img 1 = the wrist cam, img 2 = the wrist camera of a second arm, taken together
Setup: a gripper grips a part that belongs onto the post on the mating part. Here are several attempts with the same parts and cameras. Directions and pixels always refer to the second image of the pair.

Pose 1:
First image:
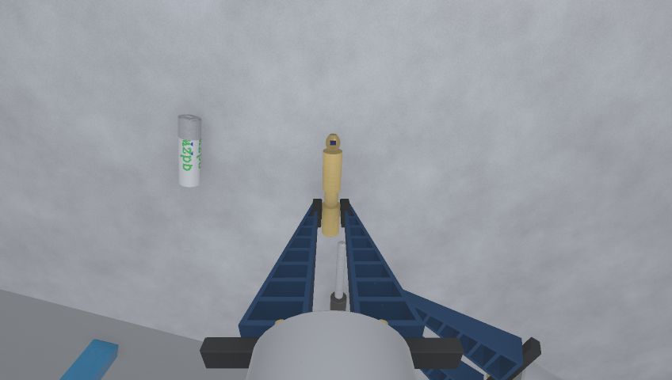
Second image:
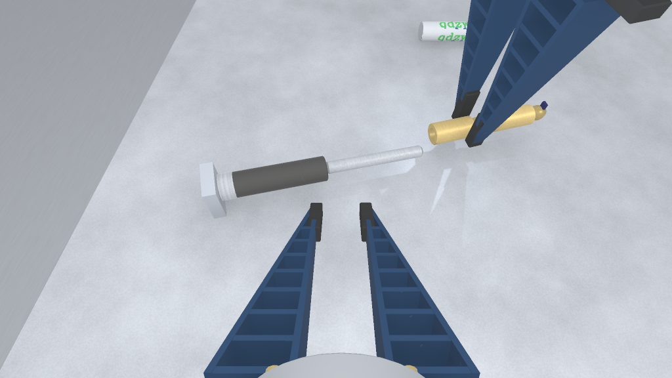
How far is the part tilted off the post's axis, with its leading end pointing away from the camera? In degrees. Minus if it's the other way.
1
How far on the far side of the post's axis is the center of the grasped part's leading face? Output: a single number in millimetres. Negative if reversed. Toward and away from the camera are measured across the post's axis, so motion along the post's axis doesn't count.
4.6
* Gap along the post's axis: 10.6 mm

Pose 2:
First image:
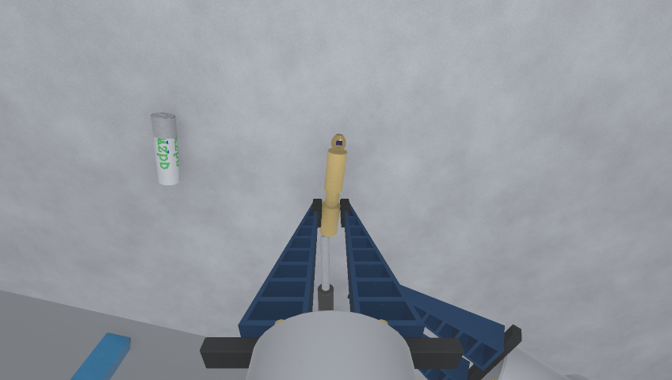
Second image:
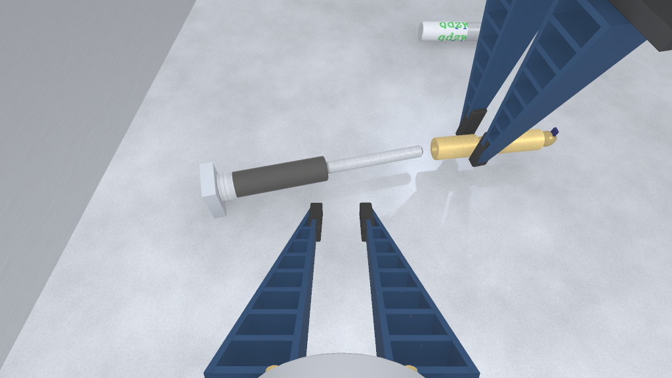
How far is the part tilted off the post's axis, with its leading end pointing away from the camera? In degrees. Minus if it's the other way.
3
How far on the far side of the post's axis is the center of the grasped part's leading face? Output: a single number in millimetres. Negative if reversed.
-4.6
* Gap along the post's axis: 6.3 mm

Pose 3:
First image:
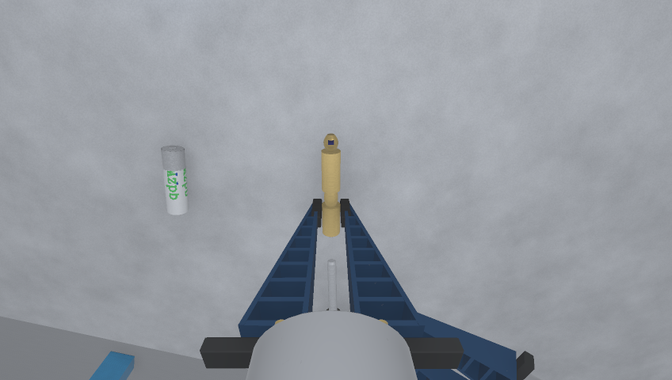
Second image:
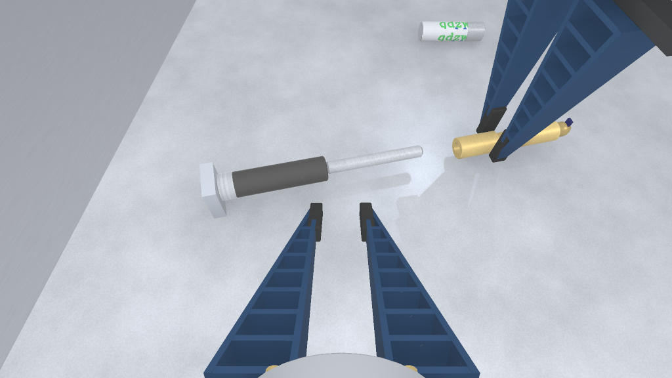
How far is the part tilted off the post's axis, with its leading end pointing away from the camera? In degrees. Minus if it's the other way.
3
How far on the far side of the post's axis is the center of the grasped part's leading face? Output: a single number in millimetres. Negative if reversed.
3.6
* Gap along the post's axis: 24.9 mm

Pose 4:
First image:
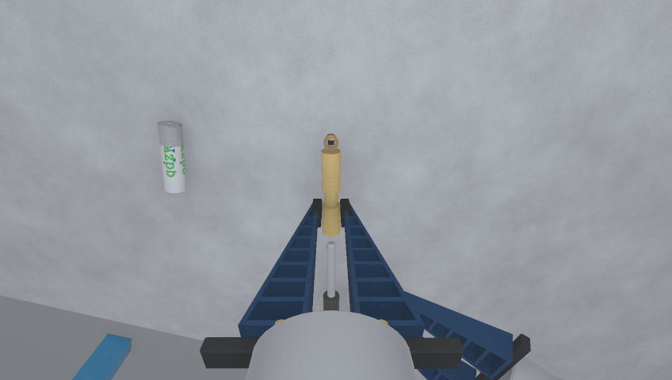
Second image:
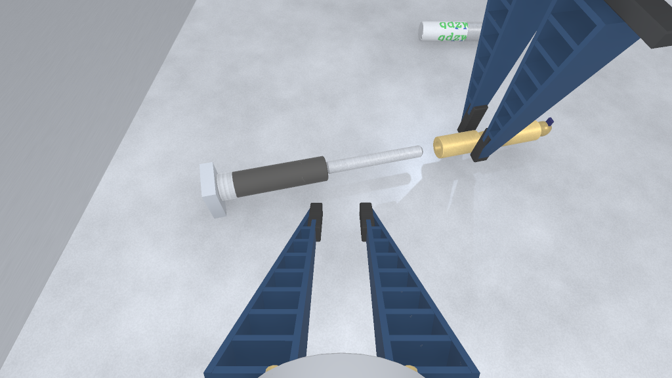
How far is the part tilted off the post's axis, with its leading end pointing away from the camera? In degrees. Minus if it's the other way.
0
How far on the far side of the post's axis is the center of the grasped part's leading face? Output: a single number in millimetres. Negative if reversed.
0.0
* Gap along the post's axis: 10.8 mm
